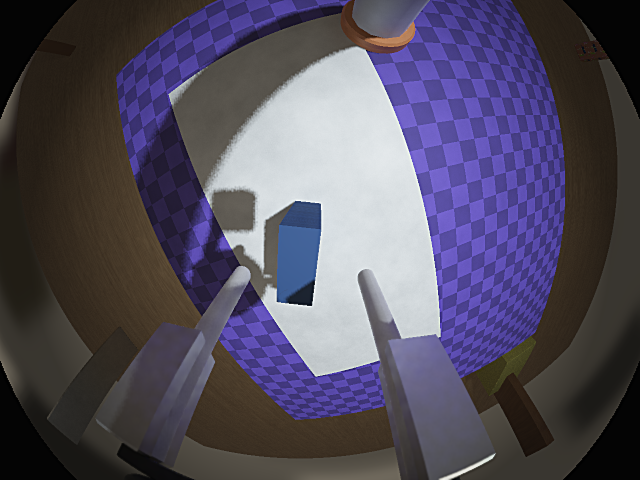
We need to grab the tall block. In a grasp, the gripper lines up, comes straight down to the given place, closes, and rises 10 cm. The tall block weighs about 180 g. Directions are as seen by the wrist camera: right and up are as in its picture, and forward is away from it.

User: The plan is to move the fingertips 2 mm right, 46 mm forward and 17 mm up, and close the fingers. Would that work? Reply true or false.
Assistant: true

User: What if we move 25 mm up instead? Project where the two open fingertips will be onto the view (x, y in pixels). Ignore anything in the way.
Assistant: (250, 235) and (357, 237)

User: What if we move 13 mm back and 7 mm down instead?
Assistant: (245, 287) and (360, 291)

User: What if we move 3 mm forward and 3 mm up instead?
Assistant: (252, 269) and (356, 271)

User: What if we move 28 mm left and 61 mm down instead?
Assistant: (223, 348) and (315, 357)
